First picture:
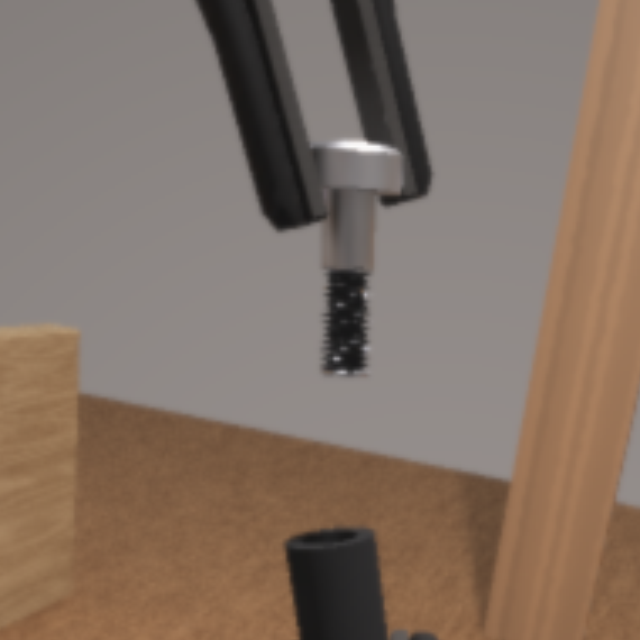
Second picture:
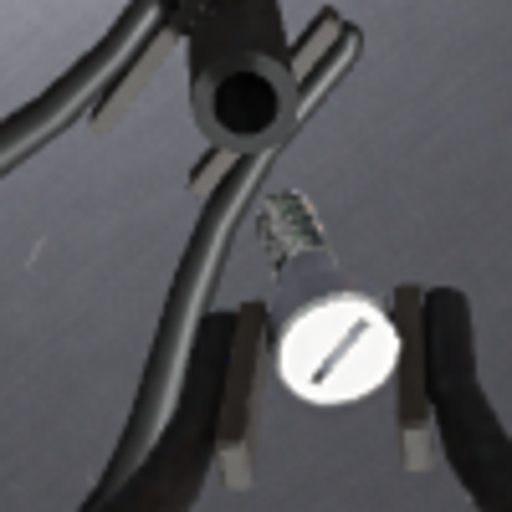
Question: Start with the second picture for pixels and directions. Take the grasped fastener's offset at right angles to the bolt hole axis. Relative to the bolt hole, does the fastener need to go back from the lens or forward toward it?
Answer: Forward toward the lens, 4 mm.
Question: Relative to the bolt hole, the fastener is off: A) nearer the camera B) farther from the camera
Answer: B
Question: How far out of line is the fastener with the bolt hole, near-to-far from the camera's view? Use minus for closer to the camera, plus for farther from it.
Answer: +4 mm
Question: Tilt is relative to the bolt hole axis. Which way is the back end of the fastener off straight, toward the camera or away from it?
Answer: Away from the camera, by 6.0°.
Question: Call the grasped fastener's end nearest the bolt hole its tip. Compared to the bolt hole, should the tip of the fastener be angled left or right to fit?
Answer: Right.
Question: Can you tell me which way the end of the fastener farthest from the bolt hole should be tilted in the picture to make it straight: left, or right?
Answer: Left
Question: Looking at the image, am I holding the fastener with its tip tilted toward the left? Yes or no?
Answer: Yes
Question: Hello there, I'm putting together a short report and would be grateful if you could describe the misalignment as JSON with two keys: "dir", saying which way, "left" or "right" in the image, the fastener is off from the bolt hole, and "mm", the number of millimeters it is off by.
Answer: {"dir": "right", "mm": 2}
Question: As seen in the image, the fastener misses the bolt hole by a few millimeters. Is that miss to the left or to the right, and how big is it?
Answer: To the right, 2 mm
